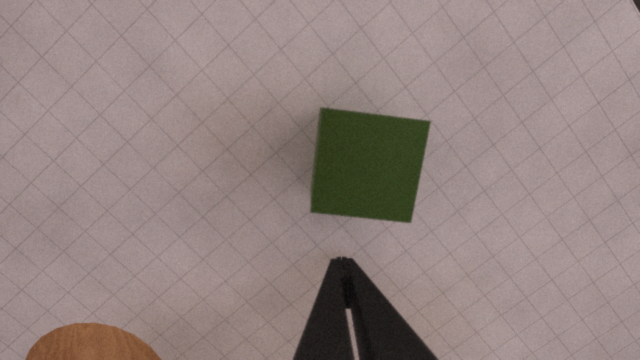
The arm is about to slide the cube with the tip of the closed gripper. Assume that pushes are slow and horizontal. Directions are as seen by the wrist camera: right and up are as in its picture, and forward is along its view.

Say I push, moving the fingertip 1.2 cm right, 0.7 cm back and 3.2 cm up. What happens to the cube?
It slides, and turns counterclockwise by about 10° (seen from above).
